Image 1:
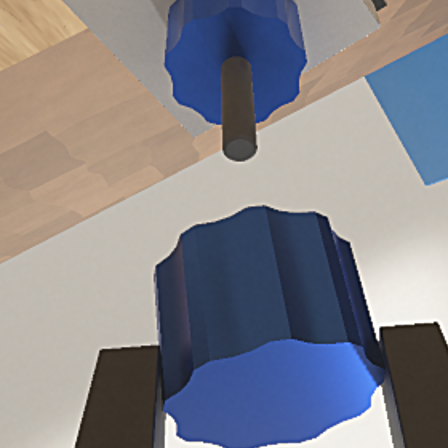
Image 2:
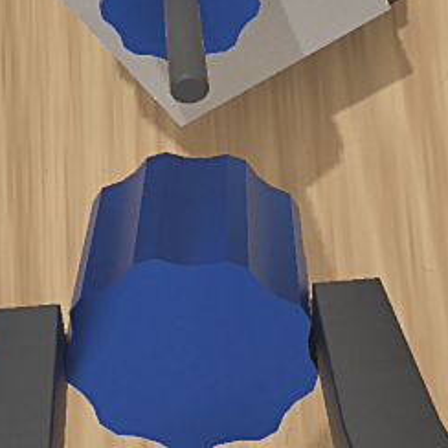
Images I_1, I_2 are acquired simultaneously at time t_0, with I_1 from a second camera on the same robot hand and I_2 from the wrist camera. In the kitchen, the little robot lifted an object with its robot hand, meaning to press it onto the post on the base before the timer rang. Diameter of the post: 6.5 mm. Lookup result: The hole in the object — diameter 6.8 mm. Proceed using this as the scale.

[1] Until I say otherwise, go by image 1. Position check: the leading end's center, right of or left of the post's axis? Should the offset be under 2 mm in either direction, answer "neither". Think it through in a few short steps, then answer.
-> Leading end at (253, 267), post at (240, 150)
Gap along the axis ≈ 30.6 mm
Pushed straight on, it lands at (246, 142)
Its miss has a component of 6.6 px right
Scale that way ≈ 5.4 px/mm
Offset = 6.6 / 5.4 = 1.2 mm
So: neither
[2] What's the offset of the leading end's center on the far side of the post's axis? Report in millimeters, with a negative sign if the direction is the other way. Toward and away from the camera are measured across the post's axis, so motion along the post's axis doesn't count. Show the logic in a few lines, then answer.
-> Image 1: leading end at (253, 267), post at (240, 150)
Image 2: leading end at (195, 242), post at (189, 91)
Let g be the gap along the axis, d the offset away from image 1's camera, and s the offset to the right in image 1
s ≈ 1.2 mm
In image 1 it looks 18.0 mm out along the axis: 0.63 g + 0.78 d = 18.0
In image 2 it looks 20.6 mm out along the axis: 0.63 g - 0.78 d - 0.04 s = 20.6
Solving: g = 30.7 mm, d = -1.7 mm
So: -1.7
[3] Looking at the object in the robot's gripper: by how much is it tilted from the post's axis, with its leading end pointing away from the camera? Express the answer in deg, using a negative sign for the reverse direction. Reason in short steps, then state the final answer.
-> If it were straight, the object would be seen about 47° from end-on
It's seen about 56° from end-on
Its back end leans 56 - 47 = 9° farther from the camera, so its leading end points closer to the camera
So: -9
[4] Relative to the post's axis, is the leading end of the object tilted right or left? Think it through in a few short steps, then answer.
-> Leading end at (253, 267)
20 mm back along its center line: (275, 390)
If it were straight, that would be at (260, 379)
The difference has a component of 14.4 px right
At about 7.42 px/mm, that's 14.4 / 7.42 = 1.9 mm
Its back end leans asin(1.9 / 20) = 5° that way, so its leading end points left
So: Left
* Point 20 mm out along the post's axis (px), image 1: (243, 227)
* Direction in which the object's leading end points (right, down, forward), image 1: [-0.16, -0.66, 0.73]
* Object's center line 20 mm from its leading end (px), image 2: (189, 352)
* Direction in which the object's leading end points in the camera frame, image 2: [0.04, -0.40, 0.91]
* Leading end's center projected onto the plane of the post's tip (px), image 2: (182, 99)
